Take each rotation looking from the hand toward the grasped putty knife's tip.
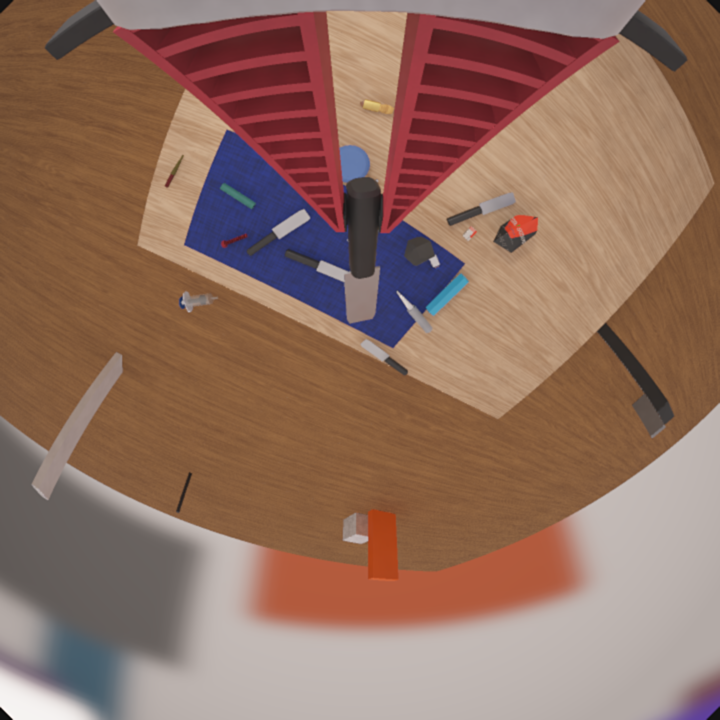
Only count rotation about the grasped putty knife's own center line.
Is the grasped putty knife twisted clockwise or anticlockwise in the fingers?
Anticlockwise
